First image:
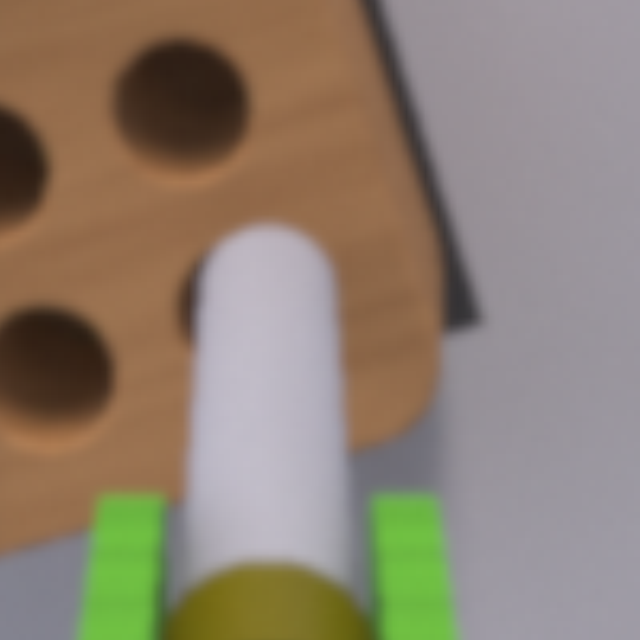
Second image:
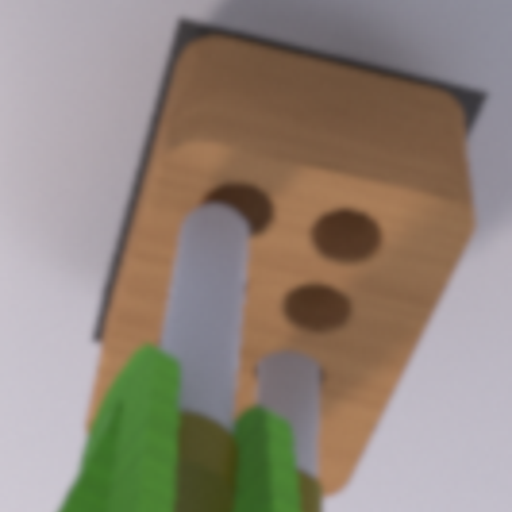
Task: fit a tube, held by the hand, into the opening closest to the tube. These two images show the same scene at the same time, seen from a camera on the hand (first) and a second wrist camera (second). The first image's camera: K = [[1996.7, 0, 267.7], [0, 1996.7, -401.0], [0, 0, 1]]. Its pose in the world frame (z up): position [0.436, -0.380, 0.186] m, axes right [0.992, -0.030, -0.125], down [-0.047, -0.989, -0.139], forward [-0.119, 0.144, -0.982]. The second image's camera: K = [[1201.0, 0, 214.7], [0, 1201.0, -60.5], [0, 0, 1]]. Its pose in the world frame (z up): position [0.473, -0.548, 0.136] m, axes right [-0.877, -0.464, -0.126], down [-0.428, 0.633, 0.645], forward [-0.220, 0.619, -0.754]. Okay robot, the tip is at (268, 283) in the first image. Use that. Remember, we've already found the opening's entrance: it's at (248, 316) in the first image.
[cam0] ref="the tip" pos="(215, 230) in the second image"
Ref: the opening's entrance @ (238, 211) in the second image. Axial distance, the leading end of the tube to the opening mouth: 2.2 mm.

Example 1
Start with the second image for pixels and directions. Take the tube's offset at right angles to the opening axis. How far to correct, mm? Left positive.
-3.1 mm

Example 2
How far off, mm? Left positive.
3.1 mm

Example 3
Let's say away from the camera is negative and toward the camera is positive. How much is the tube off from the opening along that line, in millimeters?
-2.2 mm

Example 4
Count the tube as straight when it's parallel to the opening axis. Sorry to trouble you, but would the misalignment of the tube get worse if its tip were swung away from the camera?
Yes

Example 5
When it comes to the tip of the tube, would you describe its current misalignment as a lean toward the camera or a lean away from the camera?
Away
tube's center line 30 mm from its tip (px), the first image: (268, 521)
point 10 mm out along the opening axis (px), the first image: (235, 365)
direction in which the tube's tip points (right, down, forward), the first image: [0.00, -0.15, 0.99]
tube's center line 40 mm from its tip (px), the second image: (188, 434)
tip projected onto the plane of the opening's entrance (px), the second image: (217, 219)
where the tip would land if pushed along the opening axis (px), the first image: (270, 273)
